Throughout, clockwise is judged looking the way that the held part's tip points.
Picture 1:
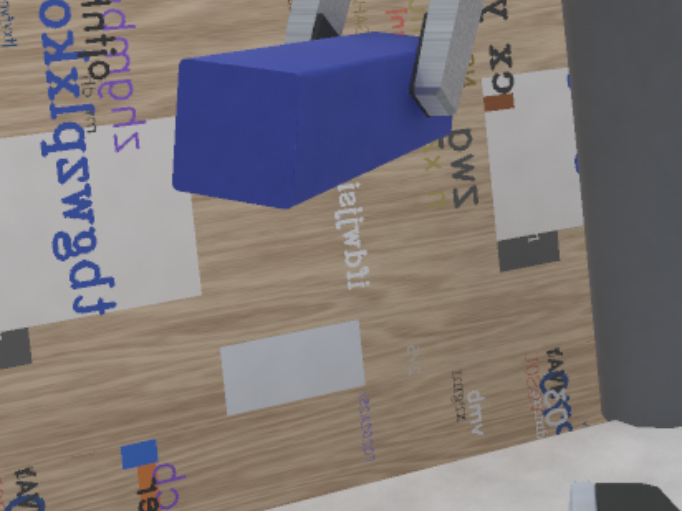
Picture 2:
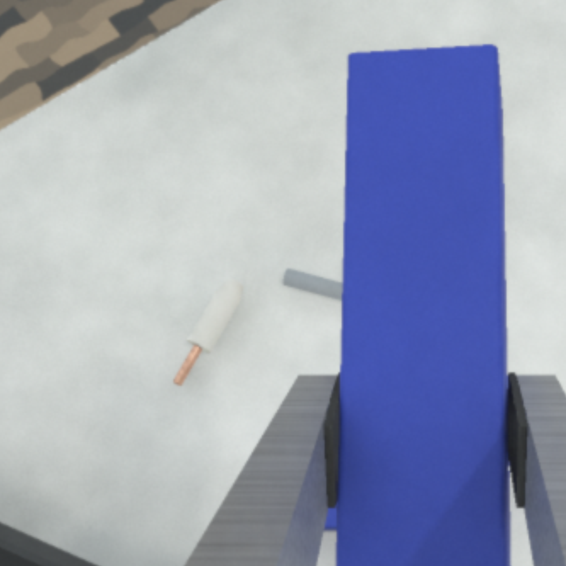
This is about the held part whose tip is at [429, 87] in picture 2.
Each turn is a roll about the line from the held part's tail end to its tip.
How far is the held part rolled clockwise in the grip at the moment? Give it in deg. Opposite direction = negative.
-6
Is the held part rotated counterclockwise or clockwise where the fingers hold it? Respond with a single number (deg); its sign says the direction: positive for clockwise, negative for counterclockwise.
-6
